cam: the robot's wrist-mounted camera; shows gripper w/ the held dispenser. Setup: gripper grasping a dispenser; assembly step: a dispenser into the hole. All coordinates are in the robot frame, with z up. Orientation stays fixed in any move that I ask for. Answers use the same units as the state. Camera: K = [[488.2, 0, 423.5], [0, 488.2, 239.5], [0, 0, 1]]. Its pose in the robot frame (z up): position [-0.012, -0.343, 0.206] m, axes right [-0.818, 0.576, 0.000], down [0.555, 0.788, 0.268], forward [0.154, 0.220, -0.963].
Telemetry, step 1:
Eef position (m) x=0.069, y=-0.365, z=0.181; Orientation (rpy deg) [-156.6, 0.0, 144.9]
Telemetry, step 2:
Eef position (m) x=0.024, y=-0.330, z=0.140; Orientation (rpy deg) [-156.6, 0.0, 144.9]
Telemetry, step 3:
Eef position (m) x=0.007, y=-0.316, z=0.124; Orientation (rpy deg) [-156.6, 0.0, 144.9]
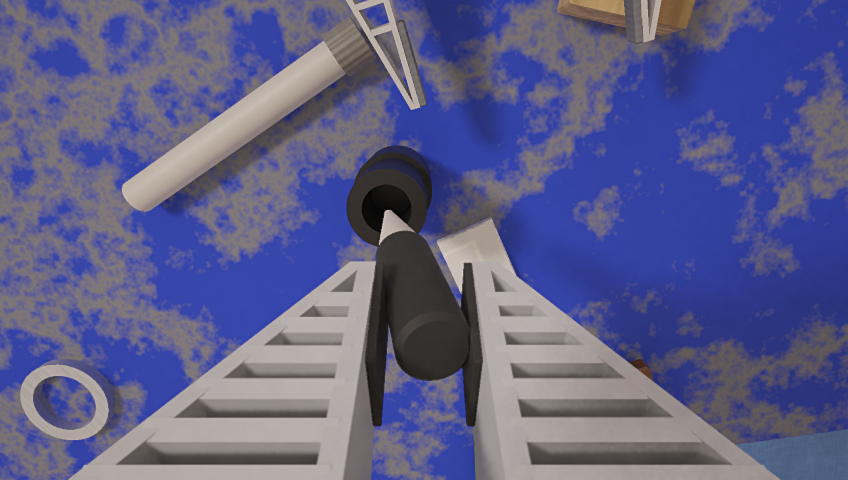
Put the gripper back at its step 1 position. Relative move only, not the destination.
x=0.062, y=-0.049, z=0.057
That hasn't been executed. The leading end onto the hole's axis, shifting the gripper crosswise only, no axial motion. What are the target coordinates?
x=0.010, y=-0.315, z=0.124
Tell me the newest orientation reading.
[-156.6, 0.0, 144.9]
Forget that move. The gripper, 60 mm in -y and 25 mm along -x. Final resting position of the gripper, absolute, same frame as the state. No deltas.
x=-0.018, y=-0.376, z=0.124
